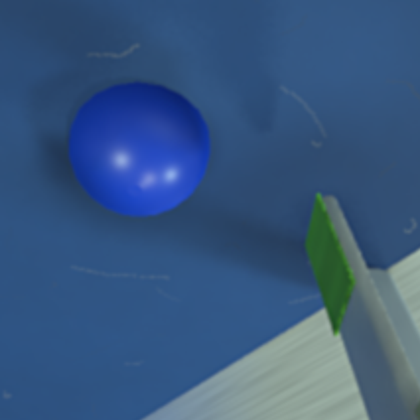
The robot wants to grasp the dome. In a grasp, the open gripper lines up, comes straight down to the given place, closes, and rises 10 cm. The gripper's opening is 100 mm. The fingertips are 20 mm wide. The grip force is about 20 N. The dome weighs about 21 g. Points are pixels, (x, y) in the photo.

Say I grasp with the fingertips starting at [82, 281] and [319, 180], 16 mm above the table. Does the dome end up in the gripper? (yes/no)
no
